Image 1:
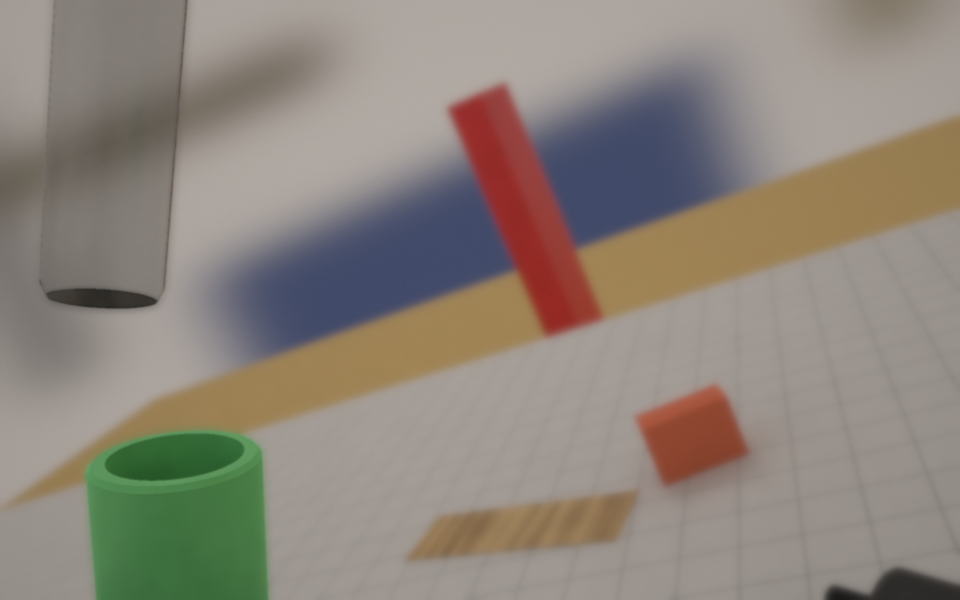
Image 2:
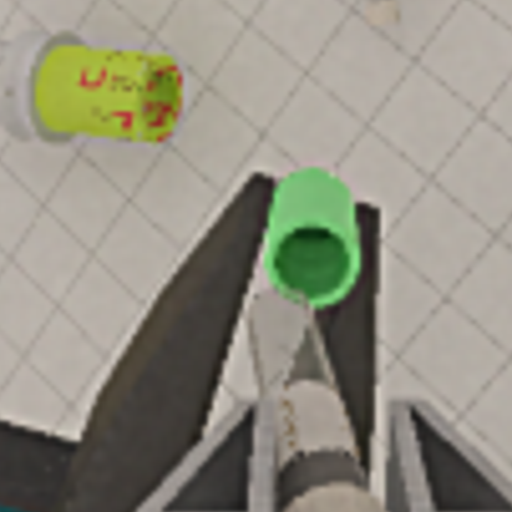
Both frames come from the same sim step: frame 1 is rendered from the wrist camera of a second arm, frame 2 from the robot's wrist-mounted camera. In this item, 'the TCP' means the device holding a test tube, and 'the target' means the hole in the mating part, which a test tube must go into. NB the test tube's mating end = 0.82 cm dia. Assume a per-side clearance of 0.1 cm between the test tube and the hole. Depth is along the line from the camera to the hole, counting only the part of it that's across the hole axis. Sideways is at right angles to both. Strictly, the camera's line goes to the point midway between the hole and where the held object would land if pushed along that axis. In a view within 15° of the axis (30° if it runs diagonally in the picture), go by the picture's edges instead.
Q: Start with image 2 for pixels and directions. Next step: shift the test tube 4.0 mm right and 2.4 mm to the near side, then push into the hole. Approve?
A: No. Tilt the test tube's tail end 8 degrees left, pivoting on its tip. Then make that move, and push it straight in.
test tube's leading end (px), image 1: (102, 298)
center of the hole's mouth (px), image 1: (176, 455)
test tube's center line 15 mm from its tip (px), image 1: (117, 79)
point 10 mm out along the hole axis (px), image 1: (168, 327)
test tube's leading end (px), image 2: (278, 314)
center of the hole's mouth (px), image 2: (312, 261)
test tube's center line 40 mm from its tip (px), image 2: (323, 497)
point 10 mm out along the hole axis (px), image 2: (311, 289)
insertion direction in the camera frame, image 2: [0.02, -0.15, 0.99]
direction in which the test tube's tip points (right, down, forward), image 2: [-0.11, -0.17, 0.98]
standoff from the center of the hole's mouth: 12.8 mm
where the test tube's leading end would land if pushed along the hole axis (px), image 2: (281, 277)
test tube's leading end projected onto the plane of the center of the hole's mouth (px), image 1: (115, 471)
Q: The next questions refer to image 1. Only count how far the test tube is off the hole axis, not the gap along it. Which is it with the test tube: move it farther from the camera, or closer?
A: Move it farther from the camera, 1.9 mm.
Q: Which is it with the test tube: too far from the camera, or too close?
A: Too close to the camera, 1.9 mm.
